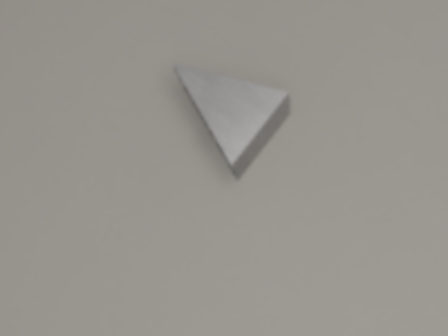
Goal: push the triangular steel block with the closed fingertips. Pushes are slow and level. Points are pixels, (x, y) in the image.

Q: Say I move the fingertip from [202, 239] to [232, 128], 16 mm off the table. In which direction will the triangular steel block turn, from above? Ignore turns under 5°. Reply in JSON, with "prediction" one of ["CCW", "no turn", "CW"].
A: {"prediction": "CCW"}
